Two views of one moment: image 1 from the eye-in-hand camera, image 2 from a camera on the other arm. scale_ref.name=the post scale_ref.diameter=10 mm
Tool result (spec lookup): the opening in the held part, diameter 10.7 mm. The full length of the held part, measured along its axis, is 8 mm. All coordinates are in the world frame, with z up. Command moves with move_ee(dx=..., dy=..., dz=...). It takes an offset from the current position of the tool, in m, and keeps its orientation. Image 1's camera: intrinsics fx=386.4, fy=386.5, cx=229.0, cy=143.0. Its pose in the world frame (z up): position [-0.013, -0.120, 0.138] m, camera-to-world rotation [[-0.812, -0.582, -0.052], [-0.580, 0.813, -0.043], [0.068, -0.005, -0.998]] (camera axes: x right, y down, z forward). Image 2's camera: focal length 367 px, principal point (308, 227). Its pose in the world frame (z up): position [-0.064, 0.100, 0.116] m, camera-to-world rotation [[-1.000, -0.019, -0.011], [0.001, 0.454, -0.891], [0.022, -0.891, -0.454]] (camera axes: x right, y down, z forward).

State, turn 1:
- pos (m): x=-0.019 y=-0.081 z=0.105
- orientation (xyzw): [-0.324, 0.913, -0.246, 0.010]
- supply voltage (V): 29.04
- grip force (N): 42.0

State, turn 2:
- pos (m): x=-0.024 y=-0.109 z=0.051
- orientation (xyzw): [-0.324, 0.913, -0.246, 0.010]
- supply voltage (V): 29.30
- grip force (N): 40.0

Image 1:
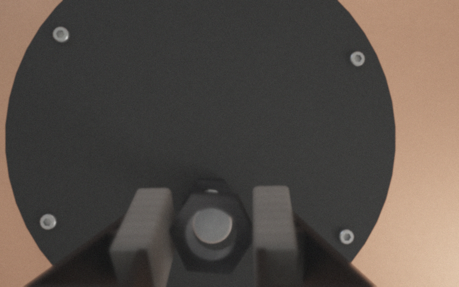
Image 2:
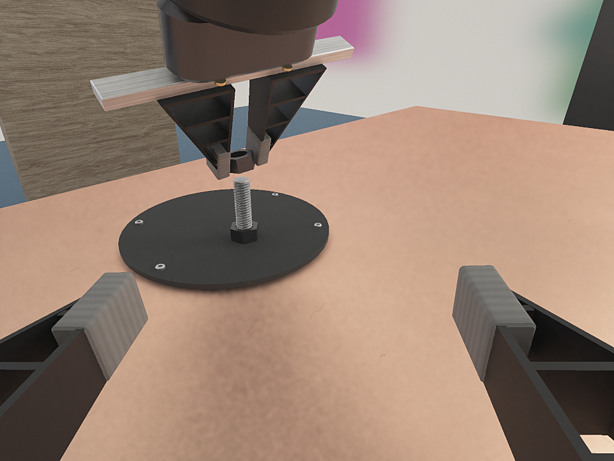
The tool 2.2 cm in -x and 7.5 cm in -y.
move_ee(dx=-0.022, dy=-0.075, dz=0.000)
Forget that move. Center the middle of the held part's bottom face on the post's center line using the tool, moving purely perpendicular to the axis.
move_ee(dx=0.000, dy=0.001, dz=0.000)
